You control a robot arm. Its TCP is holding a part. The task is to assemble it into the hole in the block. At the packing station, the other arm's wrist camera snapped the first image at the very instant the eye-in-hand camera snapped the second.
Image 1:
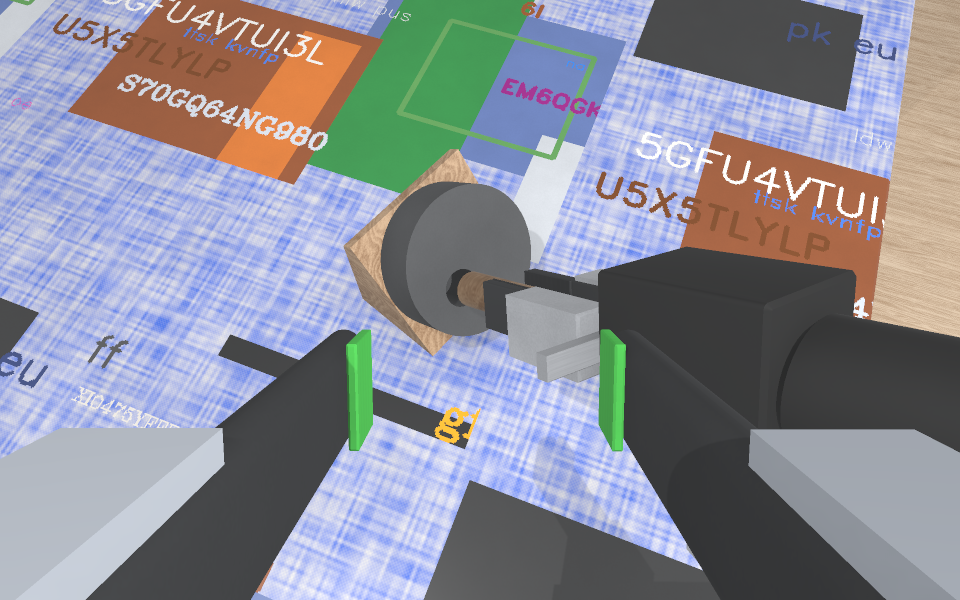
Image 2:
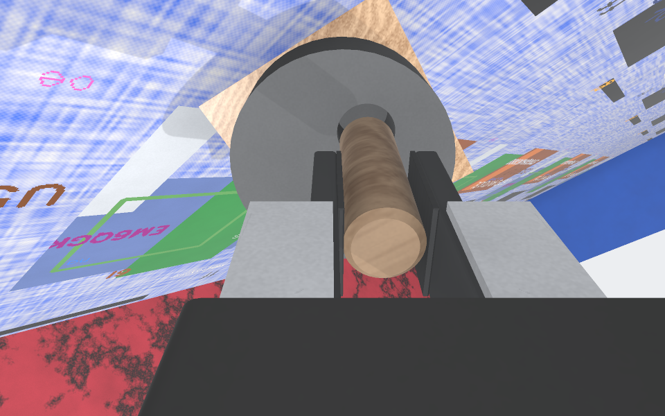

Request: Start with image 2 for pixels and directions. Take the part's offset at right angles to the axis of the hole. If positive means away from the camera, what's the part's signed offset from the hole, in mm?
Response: +0.7 mm
